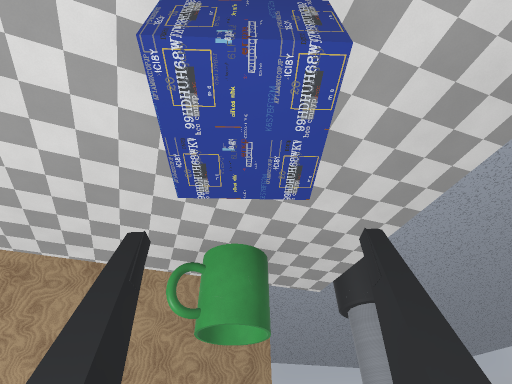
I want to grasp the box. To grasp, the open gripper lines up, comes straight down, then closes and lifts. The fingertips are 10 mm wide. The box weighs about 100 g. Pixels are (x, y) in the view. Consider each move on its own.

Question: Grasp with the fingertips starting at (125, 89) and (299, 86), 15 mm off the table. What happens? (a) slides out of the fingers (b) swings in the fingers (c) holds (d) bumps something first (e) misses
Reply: d

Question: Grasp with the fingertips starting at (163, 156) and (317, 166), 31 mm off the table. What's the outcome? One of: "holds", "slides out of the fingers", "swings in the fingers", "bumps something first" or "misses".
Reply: holds

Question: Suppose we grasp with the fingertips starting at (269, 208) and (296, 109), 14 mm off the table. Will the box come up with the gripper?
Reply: No
